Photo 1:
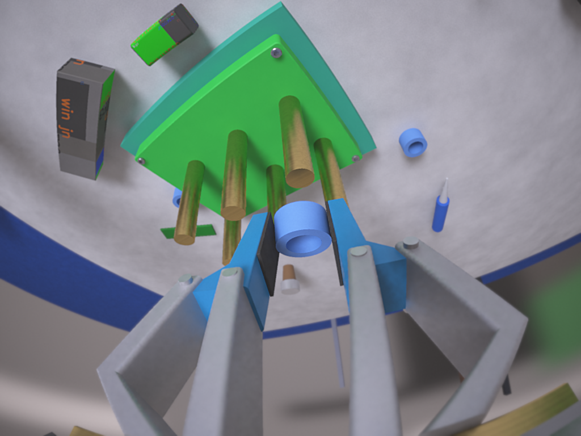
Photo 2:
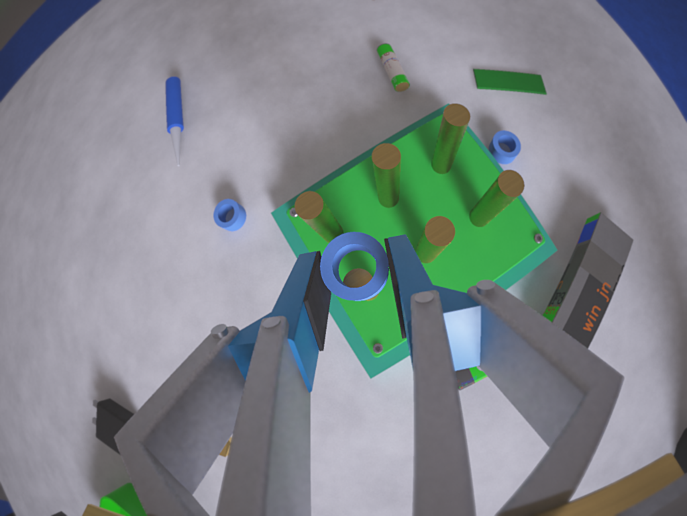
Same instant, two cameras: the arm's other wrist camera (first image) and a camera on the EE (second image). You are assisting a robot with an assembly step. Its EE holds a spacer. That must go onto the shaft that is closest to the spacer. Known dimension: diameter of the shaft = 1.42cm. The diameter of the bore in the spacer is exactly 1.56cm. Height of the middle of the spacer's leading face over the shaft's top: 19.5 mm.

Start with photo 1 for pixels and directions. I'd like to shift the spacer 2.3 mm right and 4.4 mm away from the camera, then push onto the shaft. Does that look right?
No. That move goes the wrong way. Move the spacer 2.3 mm right and 4.4 mm toward the camera. Then push it straight on.
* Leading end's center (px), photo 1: (300, 217)
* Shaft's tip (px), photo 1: (300, 178)
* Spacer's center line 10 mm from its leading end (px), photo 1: (302, 235)
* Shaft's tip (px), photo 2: (358, 284)
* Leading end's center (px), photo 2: (358, 269)
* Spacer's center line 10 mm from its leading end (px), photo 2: (355, 267)
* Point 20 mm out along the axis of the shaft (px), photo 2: (353, 281)
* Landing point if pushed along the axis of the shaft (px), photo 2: (362, 273)
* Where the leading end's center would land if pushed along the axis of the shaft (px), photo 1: (296, 185)
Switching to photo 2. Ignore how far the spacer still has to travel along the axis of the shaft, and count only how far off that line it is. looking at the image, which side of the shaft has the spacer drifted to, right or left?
right
